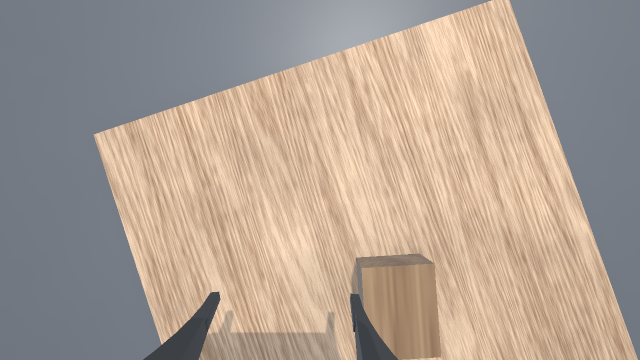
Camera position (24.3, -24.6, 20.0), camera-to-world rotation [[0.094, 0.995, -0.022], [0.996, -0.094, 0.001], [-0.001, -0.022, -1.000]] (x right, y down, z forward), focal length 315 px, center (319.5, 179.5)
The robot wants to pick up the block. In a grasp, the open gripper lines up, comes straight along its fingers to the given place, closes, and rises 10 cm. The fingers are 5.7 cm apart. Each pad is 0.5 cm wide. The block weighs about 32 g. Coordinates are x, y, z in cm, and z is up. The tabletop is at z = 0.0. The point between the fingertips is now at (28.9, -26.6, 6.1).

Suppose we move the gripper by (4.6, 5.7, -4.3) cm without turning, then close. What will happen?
It's held firmly, and lifts cleanly.

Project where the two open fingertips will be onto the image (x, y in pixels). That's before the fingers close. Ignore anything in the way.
(349, 341) and (449, 342)
